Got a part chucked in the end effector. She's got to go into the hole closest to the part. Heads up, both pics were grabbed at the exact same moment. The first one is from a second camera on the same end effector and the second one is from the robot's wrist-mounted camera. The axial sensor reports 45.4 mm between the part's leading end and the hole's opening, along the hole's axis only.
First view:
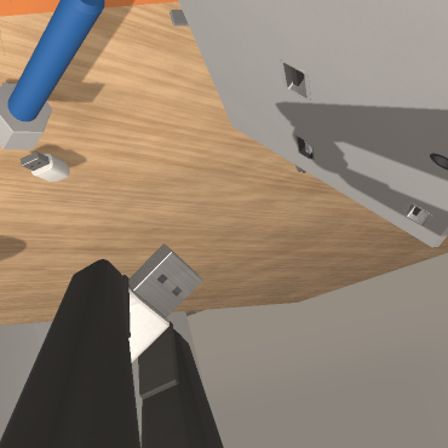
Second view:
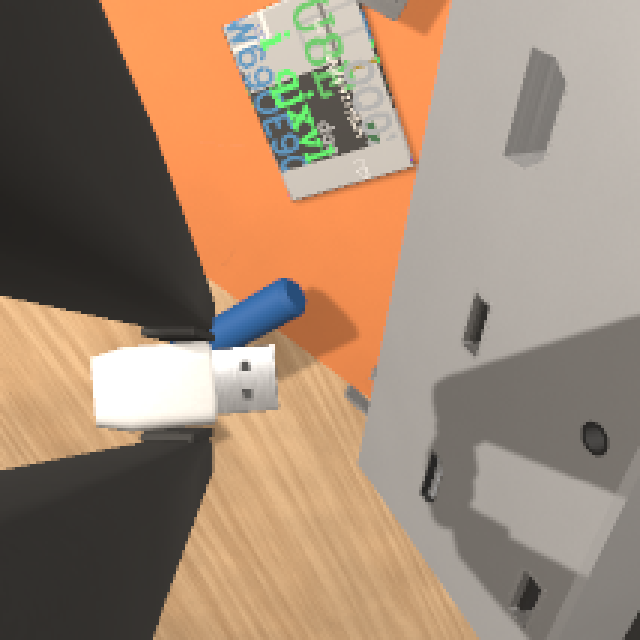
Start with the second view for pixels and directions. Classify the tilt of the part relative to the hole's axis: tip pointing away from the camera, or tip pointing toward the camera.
toward
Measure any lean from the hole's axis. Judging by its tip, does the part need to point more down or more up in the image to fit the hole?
up
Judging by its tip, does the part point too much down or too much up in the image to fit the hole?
down
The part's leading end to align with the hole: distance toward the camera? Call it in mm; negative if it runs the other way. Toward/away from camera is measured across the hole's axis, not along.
-2.8
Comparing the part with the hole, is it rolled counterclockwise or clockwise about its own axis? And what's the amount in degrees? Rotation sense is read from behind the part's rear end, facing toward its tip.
counterclockwise, 37.3 degrees
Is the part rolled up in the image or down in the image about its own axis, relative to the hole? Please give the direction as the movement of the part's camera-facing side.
up
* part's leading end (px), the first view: (184, 262)
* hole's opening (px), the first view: (295, 80)
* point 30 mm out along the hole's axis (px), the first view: (212, 195)
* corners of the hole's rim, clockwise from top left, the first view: (283, 61), (304, 73), (307, 98), (287, 87)
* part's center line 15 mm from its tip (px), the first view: (136, 309)
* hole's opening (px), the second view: (475, 325)
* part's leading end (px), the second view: (274, 376)
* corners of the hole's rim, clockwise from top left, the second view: (475, 292), (490, 306), (475, 358), (461, 343)
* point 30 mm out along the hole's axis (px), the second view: (340, 350)
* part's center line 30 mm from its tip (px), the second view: (114, 390)
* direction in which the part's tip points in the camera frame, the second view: [0.99, -0.08, 0.08]
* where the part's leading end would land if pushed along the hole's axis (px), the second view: (486, 336)
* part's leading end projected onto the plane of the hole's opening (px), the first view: (310, 89)
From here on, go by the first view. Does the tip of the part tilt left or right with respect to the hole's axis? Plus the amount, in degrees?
right, 8.8 degrees
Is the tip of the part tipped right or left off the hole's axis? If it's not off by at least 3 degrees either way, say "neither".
right
